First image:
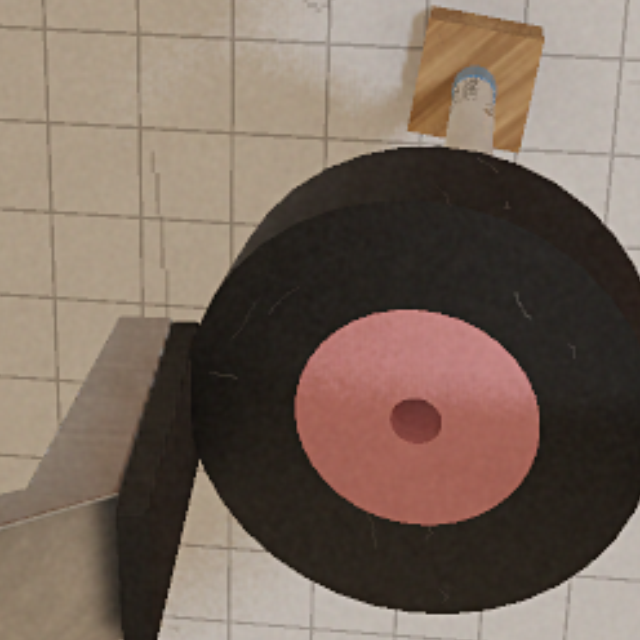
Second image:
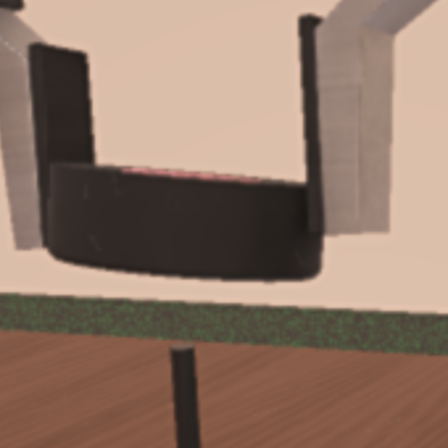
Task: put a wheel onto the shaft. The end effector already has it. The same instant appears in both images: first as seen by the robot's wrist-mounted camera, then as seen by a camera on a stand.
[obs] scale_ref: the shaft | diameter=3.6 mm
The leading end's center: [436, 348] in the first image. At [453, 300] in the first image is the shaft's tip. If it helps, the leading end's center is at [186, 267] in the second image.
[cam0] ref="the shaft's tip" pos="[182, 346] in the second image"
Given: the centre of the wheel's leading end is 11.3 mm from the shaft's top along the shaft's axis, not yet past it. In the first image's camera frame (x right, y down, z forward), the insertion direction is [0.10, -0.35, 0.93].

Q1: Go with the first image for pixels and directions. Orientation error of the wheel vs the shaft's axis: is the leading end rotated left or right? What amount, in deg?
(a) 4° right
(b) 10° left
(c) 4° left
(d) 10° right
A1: a
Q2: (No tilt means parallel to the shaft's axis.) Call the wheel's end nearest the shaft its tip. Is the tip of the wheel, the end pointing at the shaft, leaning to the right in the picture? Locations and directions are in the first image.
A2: Yes
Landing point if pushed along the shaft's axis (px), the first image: [441, 305]
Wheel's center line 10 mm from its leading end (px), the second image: [190, 194]
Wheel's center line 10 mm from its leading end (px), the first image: [420, 404]
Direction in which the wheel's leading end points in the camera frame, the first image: [0.18, -0.44, 0.88]
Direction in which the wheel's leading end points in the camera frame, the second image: [-0.08, 0.97, 0.23]
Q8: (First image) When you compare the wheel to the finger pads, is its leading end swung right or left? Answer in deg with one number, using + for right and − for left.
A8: +8
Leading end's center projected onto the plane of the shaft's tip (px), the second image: [191, 345]
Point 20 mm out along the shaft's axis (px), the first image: [445, 381]
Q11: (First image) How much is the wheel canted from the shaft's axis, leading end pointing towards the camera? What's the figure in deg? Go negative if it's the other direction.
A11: +6
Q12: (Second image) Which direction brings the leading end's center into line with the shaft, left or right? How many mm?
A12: Left, 1.3 mm
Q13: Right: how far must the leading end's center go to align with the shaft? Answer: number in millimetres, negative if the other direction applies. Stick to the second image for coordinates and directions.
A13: -1.3
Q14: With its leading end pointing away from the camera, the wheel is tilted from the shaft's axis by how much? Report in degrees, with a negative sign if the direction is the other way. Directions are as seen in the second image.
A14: -3
